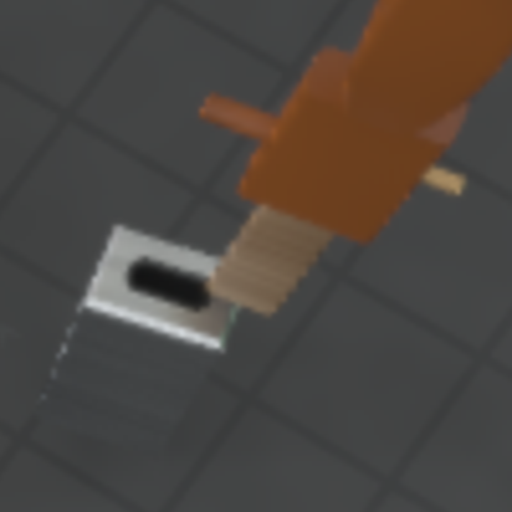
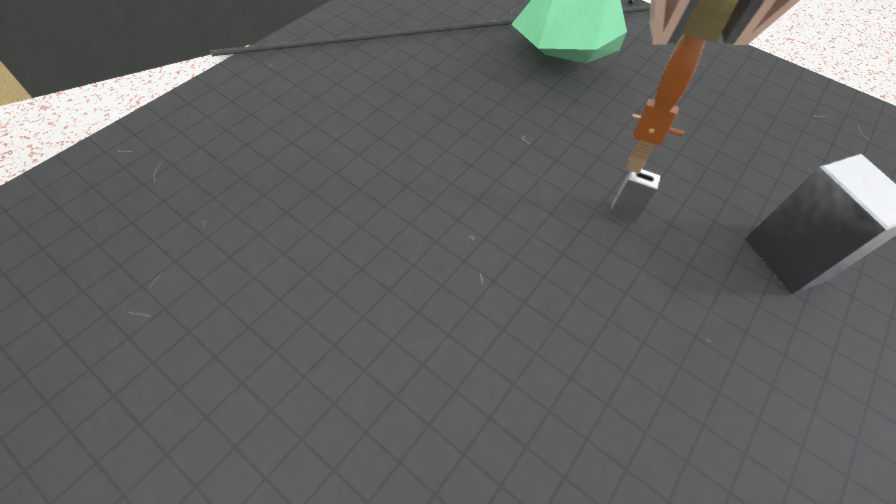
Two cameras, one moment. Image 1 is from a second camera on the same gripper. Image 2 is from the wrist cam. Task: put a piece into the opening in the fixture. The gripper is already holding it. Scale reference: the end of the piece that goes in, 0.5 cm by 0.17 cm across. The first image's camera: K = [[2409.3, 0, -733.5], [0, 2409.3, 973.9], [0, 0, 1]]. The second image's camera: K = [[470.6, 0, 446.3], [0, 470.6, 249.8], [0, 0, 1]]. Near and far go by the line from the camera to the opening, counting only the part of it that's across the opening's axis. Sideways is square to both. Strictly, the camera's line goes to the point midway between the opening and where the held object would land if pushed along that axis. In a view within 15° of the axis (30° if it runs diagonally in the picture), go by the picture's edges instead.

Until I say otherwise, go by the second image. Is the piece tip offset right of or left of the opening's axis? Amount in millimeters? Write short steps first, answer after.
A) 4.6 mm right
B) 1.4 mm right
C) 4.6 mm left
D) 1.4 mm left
Tip at (632, 170), opening at (645, 176)
Gap along the axis ≈ 1.2 mm
Pushed straight in, it lands at (631, 172)
Its miss has a component of 14.2 px left
Scale that way ≈ 3.09 px/mm
Offset = 14.2 / 3.09 = 4.6 mm
Answer: C
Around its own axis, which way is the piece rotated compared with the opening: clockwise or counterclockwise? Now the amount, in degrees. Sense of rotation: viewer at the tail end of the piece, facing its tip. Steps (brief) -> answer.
Across its tip, its midline runs from (625, 167) to (640, 172)
Matched to the opening, that would run from (625, 168) to (640, 172)
So it's rolled about 2° clockwise
Answer: 2 degrees clockwise
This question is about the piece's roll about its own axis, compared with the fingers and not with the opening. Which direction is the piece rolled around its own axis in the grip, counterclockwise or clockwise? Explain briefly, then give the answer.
Across its tip, its midline runs from (625, 167) to (640, 172)
Square in the fingers, that would run from (625, 169) to (640, 170)
So it's rolled about 23° clockwise
Answer: Clockwise
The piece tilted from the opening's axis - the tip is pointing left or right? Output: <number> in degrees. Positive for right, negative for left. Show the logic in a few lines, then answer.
Tip at (632, 170)
50 mm back along its center line: (698, 28)
If it were straight, that would be at (709, 31)
The difference has a component of 10.7 px left
At about 4.23 px/mm, that's 10.7 / 4.23 = 2.5 mm
Its tail end leans asin(2.5 / 50) = 3° that way, so its tip points right
Answer: 3
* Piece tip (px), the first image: (242, 294)
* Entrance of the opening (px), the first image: (170, 284)
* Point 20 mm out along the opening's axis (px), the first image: (246, 136)
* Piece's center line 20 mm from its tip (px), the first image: (346, 151)
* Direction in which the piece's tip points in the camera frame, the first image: [0.09, 0.15, 0.98]
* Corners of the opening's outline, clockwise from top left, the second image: (637, 171), (654, 177), (652, 181), (636, 176)
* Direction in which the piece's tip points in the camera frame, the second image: [0.00, 0.56, 0.83]
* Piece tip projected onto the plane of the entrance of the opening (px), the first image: (238, 301)
